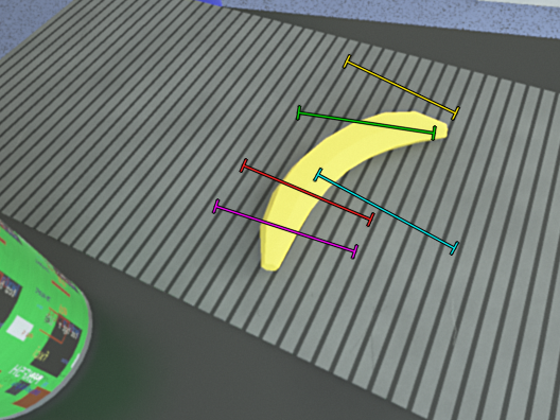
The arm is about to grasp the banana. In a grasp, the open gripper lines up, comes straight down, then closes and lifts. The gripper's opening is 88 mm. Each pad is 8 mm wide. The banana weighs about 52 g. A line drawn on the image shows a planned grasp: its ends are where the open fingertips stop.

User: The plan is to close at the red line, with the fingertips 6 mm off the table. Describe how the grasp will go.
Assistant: It's held firmly, and lifts cleanly.
